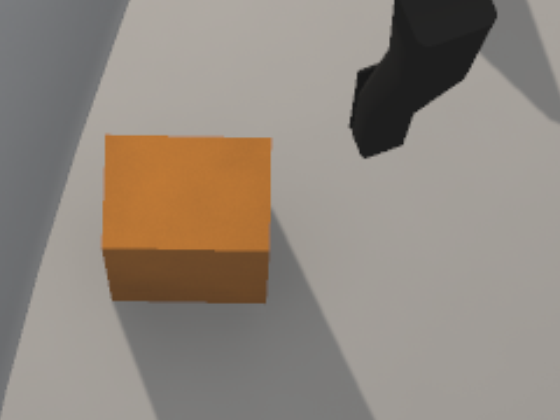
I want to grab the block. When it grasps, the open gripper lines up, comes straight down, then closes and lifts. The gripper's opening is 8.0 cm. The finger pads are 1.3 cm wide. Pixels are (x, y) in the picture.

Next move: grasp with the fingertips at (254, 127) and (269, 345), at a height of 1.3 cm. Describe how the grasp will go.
It's held firmly, and lifts cleanly.
